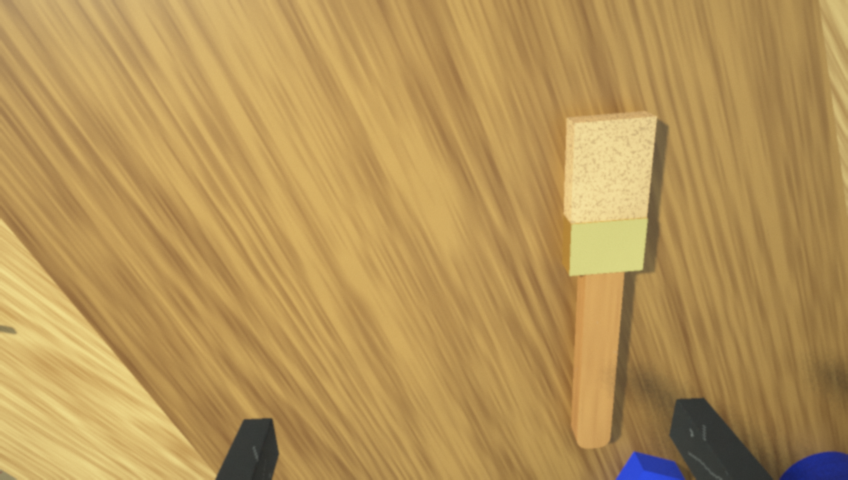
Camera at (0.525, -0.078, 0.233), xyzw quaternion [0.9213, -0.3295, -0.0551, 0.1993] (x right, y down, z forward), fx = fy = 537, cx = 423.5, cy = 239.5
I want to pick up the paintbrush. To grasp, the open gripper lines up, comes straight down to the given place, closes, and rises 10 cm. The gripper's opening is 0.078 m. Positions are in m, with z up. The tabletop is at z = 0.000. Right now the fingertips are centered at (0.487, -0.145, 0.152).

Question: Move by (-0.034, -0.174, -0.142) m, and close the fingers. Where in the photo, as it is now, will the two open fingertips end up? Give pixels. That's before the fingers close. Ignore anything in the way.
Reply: (513, 459) and (651, 453)

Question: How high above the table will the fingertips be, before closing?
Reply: 0.009 m

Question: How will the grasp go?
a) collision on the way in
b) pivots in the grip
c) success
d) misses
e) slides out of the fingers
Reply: d

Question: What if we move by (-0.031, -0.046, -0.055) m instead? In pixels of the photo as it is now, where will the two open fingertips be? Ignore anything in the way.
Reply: (348, 440) and (582, 429)

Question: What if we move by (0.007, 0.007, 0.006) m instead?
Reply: (267, 421) and (702, 401)

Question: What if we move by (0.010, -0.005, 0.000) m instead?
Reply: (332, 424) and (730, 405)

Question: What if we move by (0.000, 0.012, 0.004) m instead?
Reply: (221, 415) and (651, 395)

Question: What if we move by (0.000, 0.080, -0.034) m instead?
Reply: (30, 83) and (411, 69)

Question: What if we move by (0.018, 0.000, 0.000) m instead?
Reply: (343, 390) and (755, 371)
